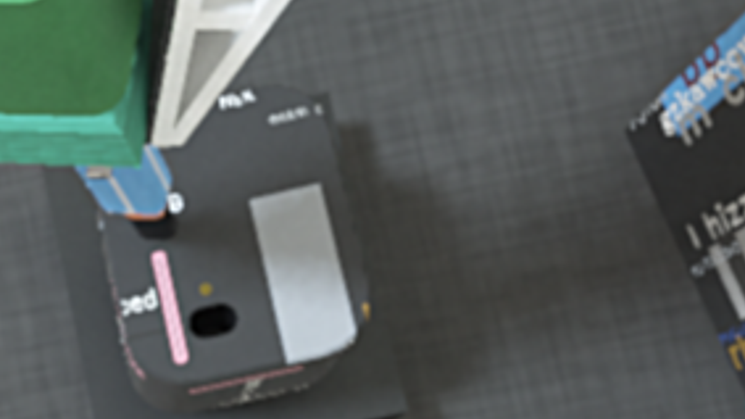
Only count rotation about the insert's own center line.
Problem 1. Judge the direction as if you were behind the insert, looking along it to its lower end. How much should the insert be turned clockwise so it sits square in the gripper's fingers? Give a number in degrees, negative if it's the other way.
-10

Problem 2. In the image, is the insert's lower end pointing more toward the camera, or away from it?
away
